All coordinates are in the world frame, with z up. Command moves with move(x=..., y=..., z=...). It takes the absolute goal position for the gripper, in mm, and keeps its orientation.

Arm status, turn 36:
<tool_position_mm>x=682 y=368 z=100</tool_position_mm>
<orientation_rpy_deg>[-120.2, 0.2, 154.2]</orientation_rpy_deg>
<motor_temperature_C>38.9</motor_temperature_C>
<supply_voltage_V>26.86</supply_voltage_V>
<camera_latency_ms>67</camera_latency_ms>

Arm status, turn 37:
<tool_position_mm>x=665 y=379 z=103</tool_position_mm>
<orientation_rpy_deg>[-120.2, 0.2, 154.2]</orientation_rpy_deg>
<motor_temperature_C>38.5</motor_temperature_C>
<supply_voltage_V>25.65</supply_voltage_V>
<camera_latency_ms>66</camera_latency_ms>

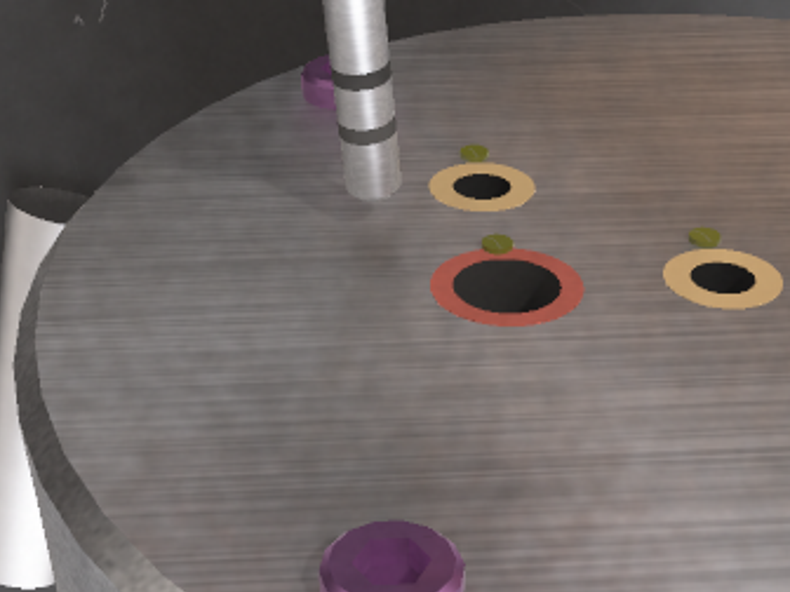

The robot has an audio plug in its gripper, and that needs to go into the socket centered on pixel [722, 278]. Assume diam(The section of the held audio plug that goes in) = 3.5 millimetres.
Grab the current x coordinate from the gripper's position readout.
665
